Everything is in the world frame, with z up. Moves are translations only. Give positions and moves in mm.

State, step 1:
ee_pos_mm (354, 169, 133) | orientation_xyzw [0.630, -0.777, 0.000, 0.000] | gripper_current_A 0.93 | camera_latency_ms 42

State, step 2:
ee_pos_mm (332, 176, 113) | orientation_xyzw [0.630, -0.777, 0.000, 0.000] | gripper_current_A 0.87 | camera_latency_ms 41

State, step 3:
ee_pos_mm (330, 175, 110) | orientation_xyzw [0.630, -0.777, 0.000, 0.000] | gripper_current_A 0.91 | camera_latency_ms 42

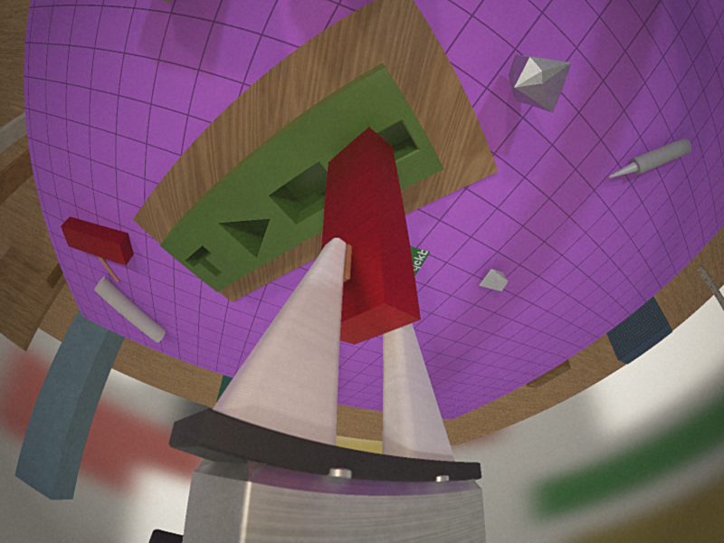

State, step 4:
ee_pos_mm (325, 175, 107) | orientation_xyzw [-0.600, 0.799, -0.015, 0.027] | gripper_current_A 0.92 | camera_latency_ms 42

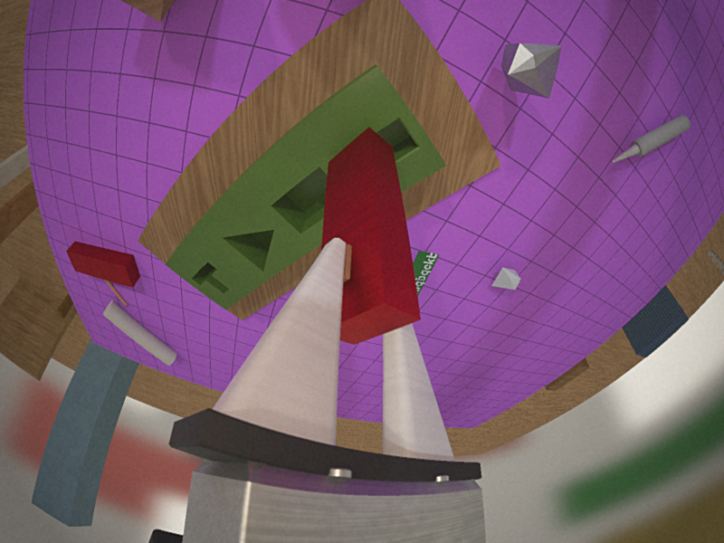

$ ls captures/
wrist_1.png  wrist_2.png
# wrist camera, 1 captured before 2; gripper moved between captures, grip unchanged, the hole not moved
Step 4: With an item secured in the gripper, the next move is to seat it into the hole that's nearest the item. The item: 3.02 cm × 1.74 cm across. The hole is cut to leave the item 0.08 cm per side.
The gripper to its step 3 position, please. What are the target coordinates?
(330, 175, 110)
